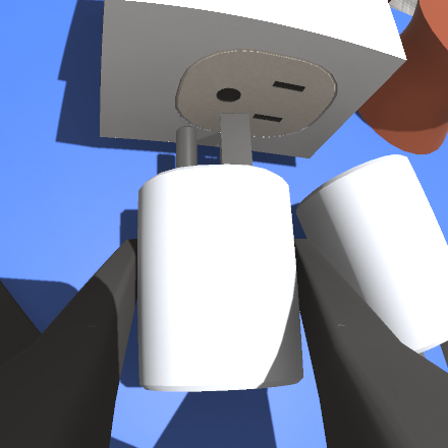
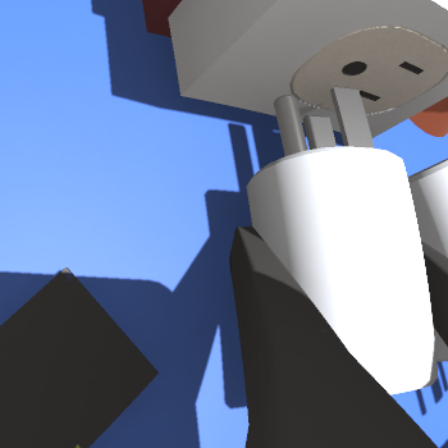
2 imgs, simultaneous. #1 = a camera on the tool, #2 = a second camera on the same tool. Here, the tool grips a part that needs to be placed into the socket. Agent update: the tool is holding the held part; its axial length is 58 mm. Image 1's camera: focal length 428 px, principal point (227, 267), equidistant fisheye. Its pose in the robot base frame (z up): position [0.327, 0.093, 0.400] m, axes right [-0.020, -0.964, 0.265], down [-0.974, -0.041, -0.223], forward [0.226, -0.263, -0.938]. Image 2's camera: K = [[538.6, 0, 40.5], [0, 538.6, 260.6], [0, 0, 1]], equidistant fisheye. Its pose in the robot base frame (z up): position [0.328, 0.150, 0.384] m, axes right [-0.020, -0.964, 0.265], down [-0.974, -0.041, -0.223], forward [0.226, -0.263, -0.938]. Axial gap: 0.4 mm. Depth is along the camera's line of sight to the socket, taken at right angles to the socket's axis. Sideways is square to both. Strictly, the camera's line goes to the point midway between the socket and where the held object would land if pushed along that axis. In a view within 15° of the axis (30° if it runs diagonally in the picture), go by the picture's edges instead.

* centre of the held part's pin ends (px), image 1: (211, 129)
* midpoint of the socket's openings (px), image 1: (255, 99)
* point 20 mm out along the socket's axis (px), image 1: (260, 183)
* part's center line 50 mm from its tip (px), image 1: (219, 347)
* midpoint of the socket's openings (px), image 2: (373, 76)
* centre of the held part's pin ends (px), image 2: (308, 101)
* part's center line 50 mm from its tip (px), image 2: (352, 350)
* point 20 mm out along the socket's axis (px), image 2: (399, 171)
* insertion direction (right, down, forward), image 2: [-0.02, -0.97, 0.23]
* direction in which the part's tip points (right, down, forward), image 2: [-0.04, -0.97, 0.22]
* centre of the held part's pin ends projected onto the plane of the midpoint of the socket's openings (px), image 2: (308, 99)
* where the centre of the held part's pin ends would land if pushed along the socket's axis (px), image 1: (211, 127)
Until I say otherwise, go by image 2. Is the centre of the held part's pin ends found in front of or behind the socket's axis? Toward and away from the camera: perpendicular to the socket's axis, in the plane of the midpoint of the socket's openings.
behind
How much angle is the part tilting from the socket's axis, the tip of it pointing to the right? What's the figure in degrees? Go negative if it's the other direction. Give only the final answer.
-1
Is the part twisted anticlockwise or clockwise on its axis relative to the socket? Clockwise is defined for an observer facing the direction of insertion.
anticlockwise
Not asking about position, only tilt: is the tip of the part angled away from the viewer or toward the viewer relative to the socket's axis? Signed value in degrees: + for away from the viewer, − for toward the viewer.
-1
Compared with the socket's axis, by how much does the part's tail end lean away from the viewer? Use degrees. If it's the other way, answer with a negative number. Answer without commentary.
+1
